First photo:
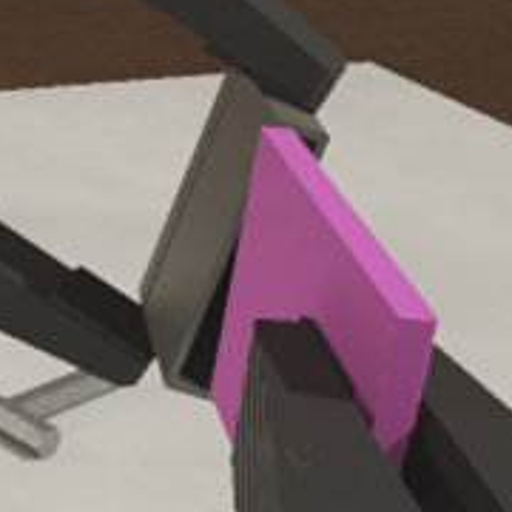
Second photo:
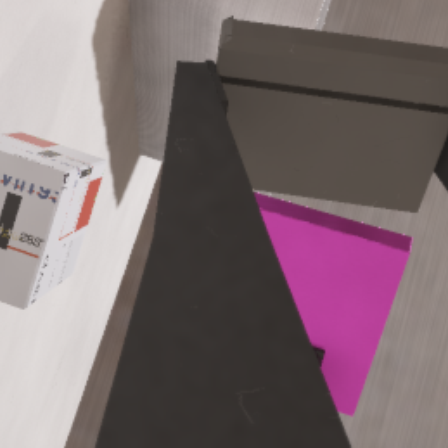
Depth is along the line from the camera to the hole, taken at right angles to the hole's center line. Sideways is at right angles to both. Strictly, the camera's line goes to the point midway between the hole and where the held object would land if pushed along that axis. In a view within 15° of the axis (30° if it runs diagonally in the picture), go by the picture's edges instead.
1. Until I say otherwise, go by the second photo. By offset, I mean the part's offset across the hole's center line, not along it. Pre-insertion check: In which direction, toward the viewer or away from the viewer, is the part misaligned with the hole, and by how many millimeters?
Toward the viewer, 1 mm
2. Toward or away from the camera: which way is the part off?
Toward the camera
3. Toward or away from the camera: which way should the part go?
Away from the camera
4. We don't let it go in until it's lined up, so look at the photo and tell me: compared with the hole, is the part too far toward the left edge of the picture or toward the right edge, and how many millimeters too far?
Toward the right edge, 3 mm
